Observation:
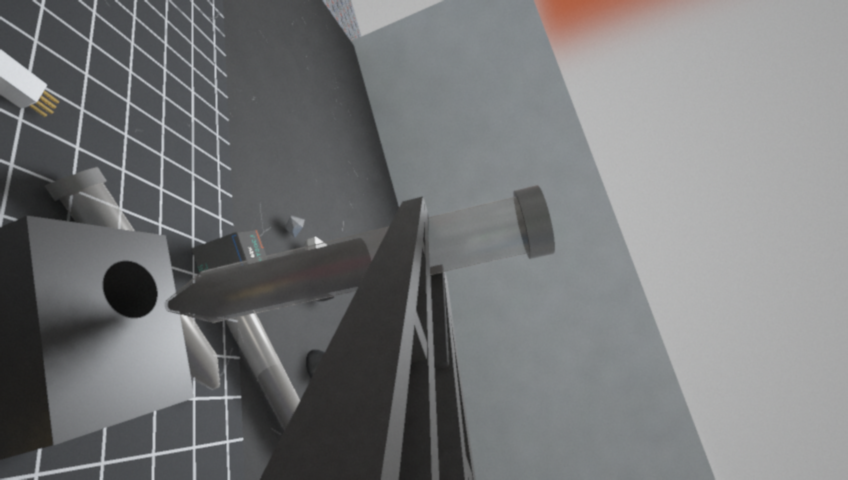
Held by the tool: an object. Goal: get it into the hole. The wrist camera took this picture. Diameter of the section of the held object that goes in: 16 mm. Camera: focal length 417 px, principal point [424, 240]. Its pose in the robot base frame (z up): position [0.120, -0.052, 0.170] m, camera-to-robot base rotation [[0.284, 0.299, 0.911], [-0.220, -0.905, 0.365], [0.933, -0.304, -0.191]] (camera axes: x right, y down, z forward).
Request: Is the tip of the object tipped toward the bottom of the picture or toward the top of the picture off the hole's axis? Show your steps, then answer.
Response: Tip at [169, 305]
50 mm back along its center line: [321, 270]
If it were straight, that would be at [313, 257]
The difference has a component of 15.8 px toward the bottom of the picture
At about 3.48 px/mm, that's 15.8 / 3.48 = 4.5 mm
Its back end leans asin(4.5 / 50) = 5° that way, so its tip points toward the top of the picture
=> up
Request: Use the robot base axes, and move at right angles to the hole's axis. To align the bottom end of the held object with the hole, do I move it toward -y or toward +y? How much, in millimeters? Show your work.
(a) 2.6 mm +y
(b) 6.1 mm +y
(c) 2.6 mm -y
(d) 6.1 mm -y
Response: Move toward the bottom of the picture ≈ -8.4 mm, along [0.45, -0.89, 0.00]
Move away from the viewer ≈ -3.0 mm, along [0.89, 0.45, 0.00]
y: -8.4 × -0.89 + -3.0 × 0.45 = 6.1 mm
=> b
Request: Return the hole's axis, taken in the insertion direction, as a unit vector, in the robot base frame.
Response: [0.00, 0.00, -1.00]
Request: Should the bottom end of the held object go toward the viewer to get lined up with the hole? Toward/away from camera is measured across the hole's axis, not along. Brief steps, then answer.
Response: Tip at [169, 305], hole at [132, 289]
Gap along the axis ≈ 7.2 mm
Pushed straight in, it lands at [150, 312]
Its miss has a component of 8.4 px away from the viewer
Scale that way ≈ 2.83 px/mm
Offset = 8.4 / 2.83 = 3.0 mm
=> yes
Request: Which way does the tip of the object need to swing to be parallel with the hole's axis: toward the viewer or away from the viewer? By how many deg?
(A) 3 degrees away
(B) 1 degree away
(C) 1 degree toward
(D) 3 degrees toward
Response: A
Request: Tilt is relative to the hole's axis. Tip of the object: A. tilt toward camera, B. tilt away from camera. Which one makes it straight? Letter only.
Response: B
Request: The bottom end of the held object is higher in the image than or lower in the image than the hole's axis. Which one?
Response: lower
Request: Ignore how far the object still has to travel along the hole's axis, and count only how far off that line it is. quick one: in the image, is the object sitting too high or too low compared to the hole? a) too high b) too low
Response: b
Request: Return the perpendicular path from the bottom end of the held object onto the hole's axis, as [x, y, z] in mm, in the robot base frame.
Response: [-6.4, 6.2, 0.0]
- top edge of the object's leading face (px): [167, 299]
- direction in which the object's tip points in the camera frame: [-0.97, 0.22, 0.13]
